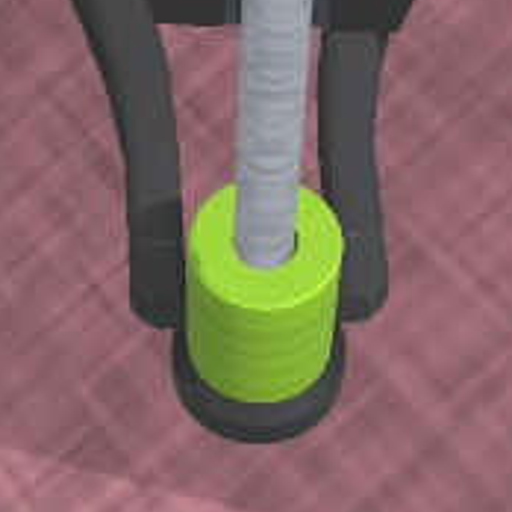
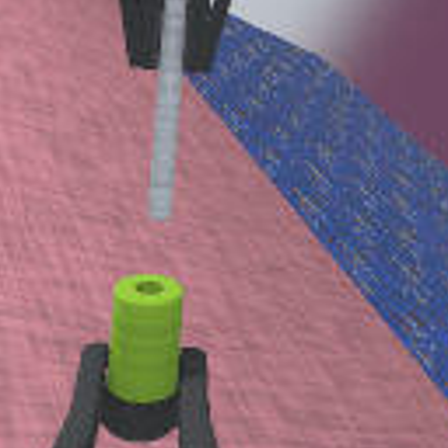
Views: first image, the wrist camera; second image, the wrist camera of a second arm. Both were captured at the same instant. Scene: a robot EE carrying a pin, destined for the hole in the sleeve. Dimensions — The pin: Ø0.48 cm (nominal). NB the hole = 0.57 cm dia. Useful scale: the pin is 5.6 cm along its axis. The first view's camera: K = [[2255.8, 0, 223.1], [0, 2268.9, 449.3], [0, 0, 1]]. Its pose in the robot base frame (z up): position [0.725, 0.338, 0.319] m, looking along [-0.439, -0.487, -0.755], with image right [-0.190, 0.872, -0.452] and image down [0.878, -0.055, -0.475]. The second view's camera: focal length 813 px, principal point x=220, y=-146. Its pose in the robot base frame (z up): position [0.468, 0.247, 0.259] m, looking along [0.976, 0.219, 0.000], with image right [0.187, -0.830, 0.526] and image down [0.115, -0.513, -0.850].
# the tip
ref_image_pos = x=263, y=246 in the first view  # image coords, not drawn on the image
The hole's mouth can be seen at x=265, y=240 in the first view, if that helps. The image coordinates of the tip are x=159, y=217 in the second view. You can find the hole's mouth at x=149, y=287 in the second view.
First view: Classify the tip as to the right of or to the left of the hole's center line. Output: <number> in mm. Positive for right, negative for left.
-0.1
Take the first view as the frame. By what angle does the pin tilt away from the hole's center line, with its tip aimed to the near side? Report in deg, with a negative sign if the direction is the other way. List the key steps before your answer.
If it were straight, the pin would be seen about 32° from end-on
It's seen about 32° from end-on
Its back end leans 32 - 32 = 0°
So: 0
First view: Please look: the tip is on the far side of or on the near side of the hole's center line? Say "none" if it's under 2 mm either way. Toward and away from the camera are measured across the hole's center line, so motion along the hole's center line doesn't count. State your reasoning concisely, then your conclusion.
The first view: tip at x=263, y=246, hole at x=265, y=240
The second view: tip at x=159, y=217, hole at x=149, y=287
Let g be the gap along the axis, d the offset away from the first view's camera, and s the offset to the right in the first view
s ≈ -0.1 mm
In the first view it looks -0.5 mm out along the axis: 0.53 g + 0.85 d = -0.5
In the second view it looks 12.5 mm out along the axis: 0.92 g - 0.38 d + 0.04 s = 12.5
Solving: g = 10.6 mm, d = -7.2 mm
So: near side
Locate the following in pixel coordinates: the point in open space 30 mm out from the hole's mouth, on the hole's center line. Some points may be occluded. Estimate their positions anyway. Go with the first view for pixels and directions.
x=277, y=20
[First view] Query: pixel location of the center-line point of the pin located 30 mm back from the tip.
x=276, y=8
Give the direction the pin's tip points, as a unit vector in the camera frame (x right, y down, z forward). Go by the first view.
[-0.01, 0.44, 0.90]
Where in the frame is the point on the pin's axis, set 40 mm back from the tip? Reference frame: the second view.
x=174, y=15
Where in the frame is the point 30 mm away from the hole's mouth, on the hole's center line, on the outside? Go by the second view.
x=162, y=125
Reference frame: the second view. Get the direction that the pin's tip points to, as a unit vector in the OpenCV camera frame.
[-0.07, 0.99, -0.10]
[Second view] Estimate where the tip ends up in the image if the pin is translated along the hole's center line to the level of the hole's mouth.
x=155, y=272
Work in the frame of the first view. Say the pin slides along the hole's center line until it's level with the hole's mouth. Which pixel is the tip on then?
x=259, y=313
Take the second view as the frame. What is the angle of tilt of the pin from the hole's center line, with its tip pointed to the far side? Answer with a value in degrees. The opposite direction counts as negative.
0
